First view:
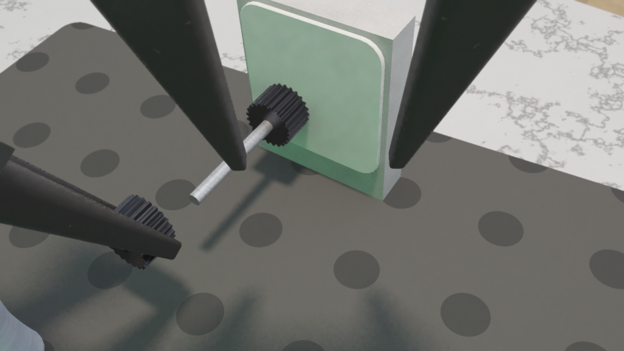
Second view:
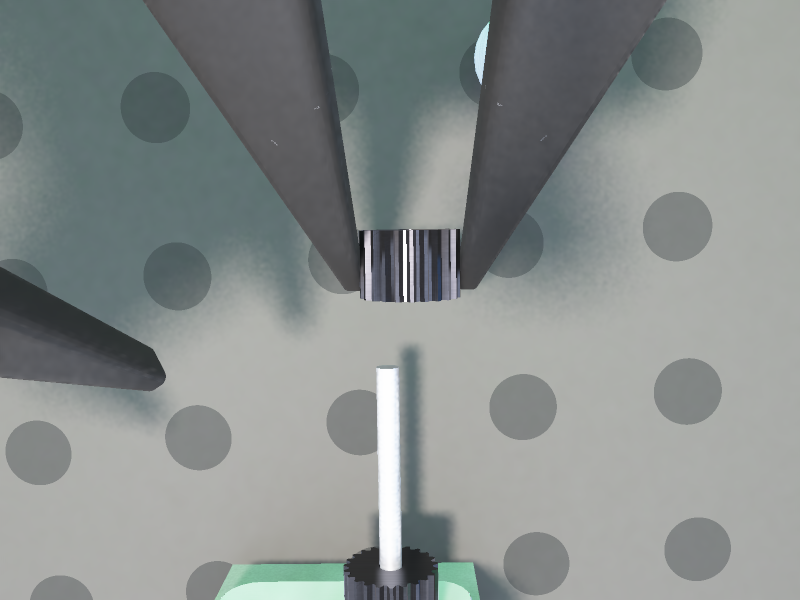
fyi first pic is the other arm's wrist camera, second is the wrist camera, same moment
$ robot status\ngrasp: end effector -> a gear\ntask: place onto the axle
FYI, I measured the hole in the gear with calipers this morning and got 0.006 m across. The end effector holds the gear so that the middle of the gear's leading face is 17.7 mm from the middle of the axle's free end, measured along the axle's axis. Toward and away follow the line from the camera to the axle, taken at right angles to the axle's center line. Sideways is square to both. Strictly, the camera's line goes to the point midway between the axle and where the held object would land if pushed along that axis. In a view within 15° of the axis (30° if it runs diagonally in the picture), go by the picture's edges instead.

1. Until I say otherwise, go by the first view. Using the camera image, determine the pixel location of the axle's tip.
(194, 200)
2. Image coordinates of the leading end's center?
(151, 217)
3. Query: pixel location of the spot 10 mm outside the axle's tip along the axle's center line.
(177, 216)
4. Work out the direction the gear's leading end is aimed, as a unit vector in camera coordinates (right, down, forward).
[0.55, -0.64, 0.54]
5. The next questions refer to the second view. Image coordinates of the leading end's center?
(410, 297)
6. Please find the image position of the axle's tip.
(387, 366)
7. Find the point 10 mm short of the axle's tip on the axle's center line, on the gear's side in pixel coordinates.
(386, 327)
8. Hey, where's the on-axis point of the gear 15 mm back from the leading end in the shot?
(409, 234)
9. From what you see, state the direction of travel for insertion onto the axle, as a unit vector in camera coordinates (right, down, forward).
[0.01, 0.99, 0.10]
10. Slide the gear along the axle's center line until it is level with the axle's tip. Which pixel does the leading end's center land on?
(411, 369)
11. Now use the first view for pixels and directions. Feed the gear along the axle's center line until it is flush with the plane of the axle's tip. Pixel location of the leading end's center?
(181, 188)
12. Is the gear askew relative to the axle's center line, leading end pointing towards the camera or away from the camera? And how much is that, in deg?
0 degrees
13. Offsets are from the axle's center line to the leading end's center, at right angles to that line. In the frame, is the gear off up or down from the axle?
up
